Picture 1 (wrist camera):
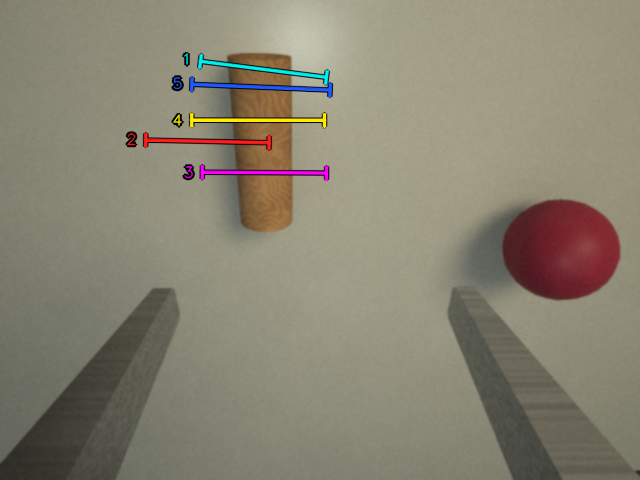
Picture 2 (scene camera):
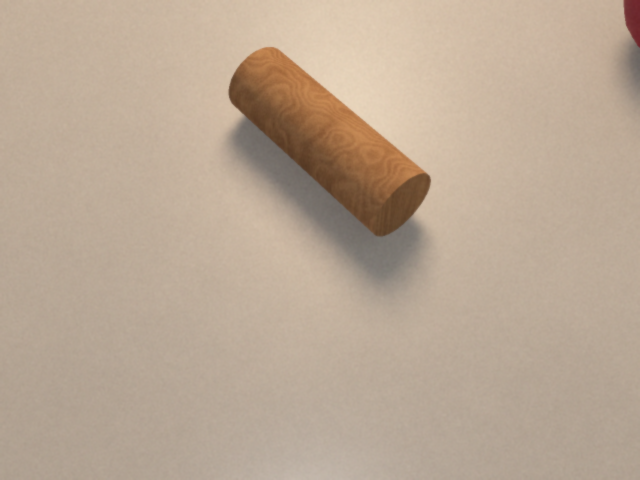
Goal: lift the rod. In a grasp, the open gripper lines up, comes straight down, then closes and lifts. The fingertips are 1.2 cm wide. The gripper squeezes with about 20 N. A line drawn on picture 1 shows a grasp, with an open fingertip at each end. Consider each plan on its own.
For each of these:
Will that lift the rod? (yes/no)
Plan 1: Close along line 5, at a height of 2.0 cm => yes
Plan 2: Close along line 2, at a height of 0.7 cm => no
